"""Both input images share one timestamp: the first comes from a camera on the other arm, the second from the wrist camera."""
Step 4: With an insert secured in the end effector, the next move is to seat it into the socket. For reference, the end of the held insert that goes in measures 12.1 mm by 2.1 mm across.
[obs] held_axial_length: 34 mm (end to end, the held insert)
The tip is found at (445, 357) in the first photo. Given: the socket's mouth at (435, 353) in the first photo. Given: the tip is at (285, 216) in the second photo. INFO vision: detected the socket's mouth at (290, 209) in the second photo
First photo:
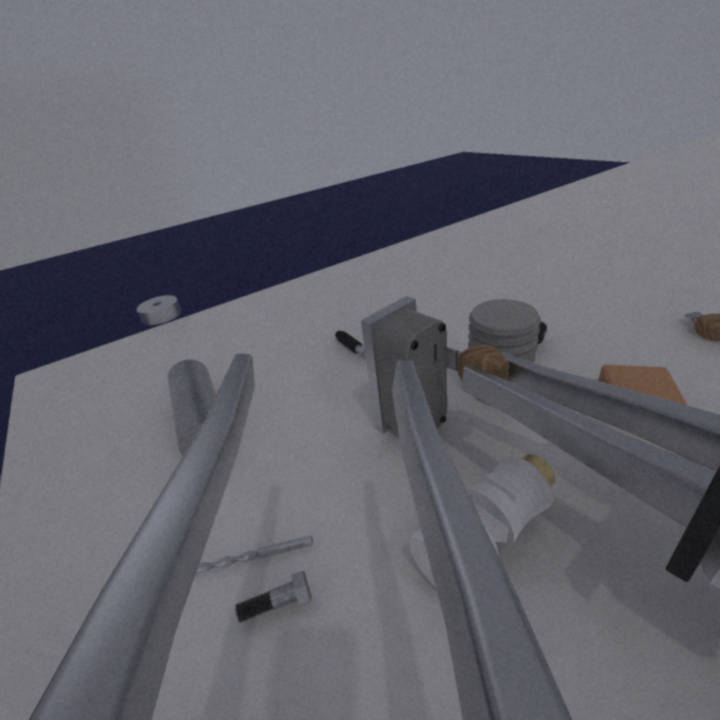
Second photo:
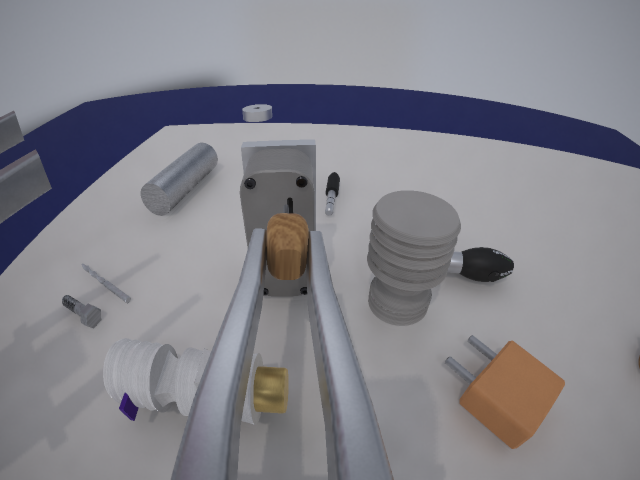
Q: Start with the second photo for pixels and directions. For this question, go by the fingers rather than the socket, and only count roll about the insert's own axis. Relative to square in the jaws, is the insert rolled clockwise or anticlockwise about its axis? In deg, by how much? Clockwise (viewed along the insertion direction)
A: 0 deg
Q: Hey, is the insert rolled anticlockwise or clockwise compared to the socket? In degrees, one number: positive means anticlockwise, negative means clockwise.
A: -5
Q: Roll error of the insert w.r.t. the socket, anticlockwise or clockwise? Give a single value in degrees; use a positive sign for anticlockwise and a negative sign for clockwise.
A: -5
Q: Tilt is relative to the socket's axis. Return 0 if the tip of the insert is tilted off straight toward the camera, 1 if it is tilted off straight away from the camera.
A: 1
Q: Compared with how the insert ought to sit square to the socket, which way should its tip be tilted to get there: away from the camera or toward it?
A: Toward it
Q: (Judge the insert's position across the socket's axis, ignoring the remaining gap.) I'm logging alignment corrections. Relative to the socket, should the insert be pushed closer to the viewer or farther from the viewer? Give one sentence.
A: It should be pushed farther from the viewer.
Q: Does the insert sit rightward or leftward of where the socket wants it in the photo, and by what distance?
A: Leftward, 1.9 mm
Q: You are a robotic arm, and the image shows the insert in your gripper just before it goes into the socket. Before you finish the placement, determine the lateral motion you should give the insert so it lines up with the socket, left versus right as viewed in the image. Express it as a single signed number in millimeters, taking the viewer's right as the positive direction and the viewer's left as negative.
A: +1.9 mm
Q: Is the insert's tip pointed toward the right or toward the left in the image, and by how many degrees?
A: Toward the left, 3°
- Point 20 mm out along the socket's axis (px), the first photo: (465, 366)
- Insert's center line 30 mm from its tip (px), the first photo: (496, 373)
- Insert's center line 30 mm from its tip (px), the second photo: (287, 258)
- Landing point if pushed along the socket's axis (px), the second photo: (286, 205)
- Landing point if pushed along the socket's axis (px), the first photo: (433, 351)
